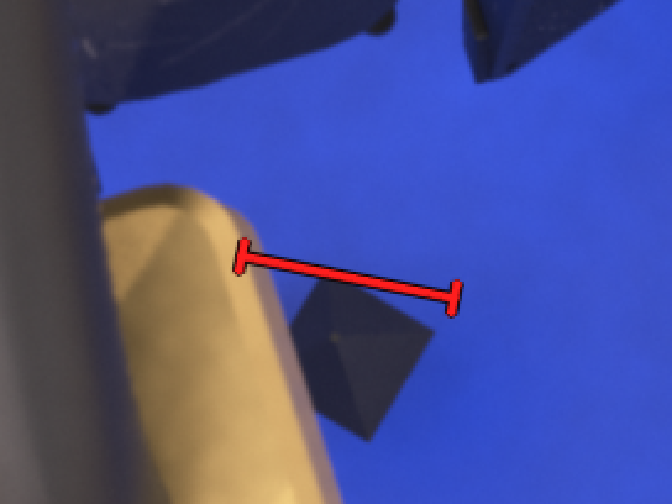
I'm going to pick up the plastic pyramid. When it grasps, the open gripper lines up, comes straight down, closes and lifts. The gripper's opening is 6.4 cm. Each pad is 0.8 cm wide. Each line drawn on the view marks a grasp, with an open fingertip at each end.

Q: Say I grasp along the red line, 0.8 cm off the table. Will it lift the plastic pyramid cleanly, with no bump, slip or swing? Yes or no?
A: No
